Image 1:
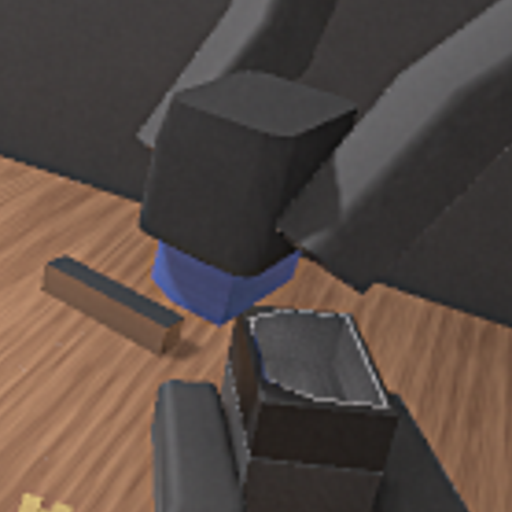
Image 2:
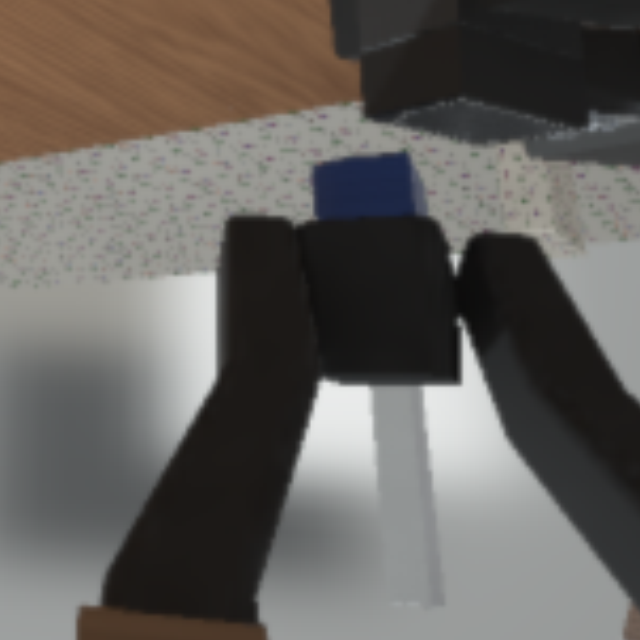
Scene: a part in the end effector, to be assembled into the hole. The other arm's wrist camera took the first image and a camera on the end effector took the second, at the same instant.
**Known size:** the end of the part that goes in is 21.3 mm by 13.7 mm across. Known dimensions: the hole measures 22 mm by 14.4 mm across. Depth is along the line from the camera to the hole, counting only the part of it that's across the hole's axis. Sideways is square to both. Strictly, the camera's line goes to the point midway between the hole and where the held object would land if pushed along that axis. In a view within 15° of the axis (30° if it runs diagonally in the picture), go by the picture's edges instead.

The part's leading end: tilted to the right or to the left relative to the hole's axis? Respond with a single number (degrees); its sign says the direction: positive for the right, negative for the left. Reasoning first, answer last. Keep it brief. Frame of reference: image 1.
Leading end at [216, 282]
20 mm back along its center line: [249, 162]
If it were straight, that would be at [237, 160]
The difference has a component of 11.6 px to the right
At about 7.47 px/mm, that's 11.6 / 7.47 = 1.6 mm
Its back end leans asin(1.6 / 20) = 5° that way, so its leading end points to the left
Answer: -5
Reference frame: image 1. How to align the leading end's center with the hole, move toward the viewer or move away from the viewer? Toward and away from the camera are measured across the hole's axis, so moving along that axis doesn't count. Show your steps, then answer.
Image 1: leading end at [216, 282], hole at [310, 352]
Image 2: leading end at [367, 172], hole at [474, 124]
Let g be the gap along the axis, d the offset away from image 1's camera, and s the offset to the right in image 1
s ≈ -14.7 mm
In image 1 it looks 6.7 mm out along the axis: 0.85 g + 0.53 d + 0.03 s = 6.7
In image 2 it looks 6.9 mm out along the axis: 0.97 g - 0.22 d - 0.1 s = 6.9
Solving: g = 6.3 mm, d = 3.3 mm
Answer: toward
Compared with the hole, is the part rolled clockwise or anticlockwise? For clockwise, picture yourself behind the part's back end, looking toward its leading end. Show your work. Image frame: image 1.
Across its leading end, its midline runs from [178, 263] to [257, 303]
Matched to the hole, that would run from [170, 275] to [263, 289]
So it's rolled about 37° clockwise
Answer: clockwise
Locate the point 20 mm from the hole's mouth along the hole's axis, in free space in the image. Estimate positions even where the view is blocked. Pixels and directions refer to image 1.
[340, 230]
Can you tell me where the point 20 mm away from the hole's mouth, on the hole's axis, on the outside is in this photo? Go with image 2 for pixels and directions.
[484, 268]
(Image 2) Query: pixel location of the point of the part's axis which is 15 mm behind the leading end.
[378, 275]
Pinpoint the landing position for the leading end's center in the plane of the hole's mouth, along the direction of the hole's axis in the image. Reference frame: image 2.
[366, 131]
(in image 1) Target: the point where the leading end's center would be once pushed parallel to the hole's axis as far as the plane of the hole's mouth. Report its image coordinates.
[210, 317]
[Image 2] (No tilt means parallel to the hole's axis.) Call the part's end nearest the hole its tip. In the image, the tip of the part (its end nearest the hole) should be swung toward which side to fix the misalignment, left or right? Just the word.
right
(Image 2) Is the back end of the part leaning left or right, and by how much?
Right, 4°
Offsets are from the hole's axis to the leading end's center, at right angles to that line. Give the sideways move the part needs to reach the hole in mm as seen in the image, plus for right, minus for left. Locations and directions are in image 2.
+14.7 mm
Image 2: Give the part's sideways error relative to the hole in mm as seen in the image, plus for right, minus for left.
-14.7 mm
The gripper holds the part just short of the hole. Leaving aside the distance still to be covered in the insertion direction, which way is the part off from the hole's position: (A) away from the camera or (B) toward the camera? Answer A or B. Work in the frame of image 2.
A
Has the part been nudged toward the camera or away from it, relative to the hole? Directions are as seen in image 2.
Away from it
